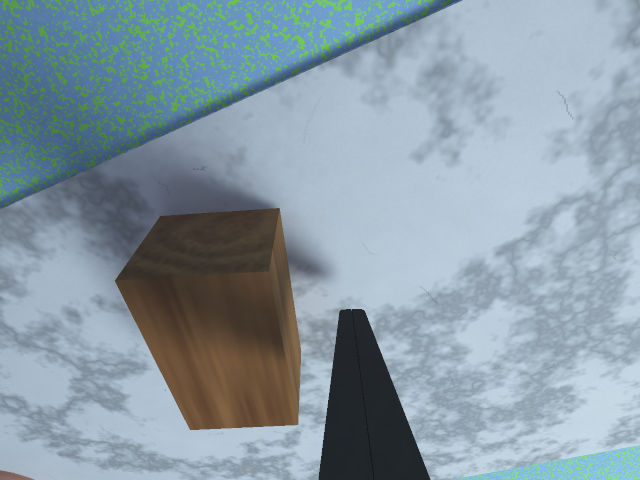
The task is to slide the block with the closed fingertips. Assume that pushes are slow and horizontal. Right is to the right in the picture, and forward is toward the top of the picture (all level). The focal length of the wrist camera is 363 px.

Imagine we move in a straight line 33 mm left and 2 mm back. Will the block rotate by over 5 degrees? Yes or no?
No

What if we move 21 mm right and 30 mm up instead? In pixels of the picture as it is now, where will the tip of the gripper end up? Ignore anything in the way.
(433, 388)

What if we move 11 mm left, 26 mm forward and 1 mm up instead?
(318, 256)

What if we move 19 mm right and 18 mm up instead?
(416, 354)

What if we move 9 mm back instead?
(350, 331)
